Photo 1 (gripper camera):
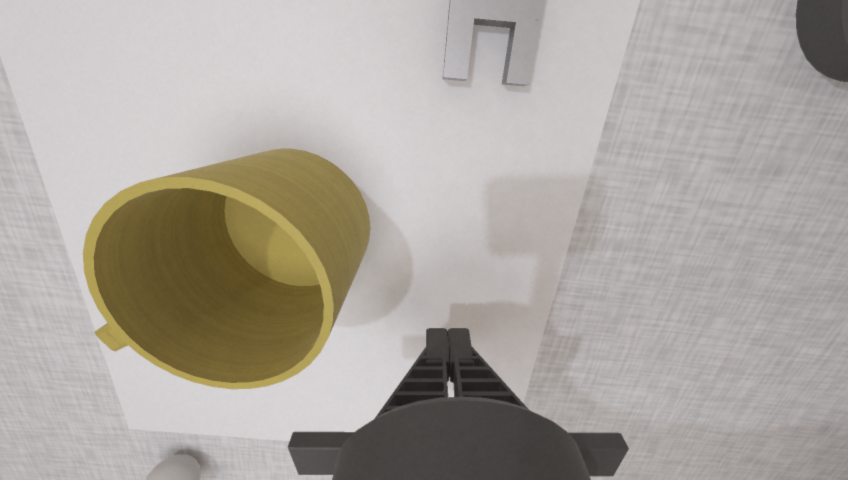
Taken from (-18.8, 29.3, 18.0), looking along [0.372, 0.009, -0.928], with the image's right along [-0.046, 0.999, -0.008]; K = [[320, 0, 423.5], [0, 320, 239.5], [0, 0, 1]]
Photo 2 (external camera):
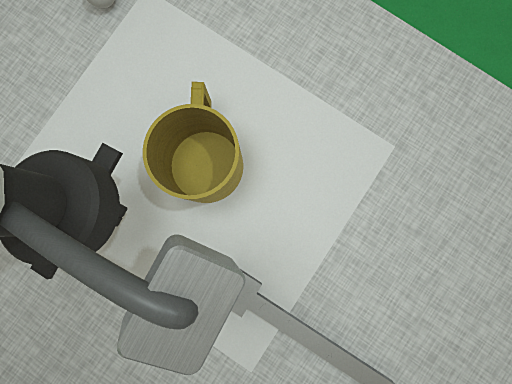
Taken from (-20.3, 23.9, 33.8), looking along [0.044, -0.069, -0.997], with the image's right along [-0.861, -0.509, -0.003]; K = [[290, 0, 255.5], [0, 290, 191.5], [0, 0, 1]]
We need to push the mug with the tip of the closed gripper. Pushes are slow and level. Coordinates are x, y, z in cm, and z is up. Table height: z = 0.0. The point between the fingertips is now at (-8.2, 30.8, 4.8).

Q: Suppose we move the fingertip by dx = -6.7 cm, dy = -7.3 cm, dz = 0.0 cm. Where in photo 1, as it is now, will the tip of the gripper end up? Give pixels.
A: (287, 202)

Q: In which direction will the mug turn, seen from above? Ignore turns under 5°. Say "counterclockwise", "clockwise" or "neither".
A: counterclockwise

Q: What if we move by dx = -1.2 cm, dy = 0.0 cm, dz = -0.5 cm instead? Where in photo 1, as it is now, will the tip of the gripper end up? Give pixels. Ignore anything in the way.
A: (448, 312)

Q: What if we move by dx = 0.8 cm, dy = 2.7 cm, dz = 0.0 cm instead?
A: (498, 353)

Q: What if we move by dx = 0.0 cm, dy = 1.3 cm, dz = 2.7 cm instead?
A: (482, 381)

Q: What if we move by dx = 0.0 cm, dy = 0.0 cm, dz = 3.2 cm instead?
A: (451, 388)

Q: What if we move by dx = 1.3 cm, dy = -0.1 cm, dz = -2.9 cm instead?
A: (441, 324)

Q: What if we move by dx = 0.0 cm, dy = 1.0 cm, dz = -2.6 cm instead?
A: (461, 309)

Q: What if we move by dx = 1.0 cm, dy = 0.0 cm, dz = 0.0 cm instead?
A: (445, 353)
